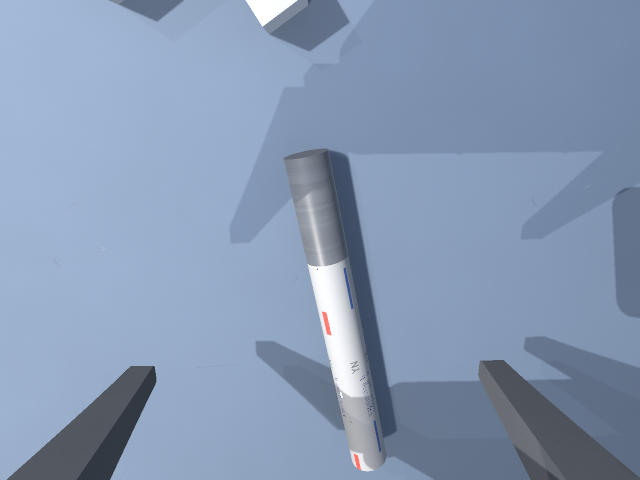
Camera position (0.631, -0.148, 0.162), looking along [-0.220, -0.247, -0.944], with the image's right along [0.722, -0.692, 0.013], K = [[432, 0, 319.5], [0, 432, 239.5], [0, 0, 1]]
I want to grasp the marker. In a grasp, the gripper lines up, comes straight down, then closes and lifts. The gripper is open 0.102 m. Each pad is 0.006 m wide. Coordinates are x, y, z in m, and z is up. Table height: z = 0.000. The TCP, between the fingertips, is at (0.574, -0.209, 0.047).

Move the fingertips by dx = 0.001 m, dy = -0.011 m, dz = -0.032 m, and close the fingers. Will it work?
No
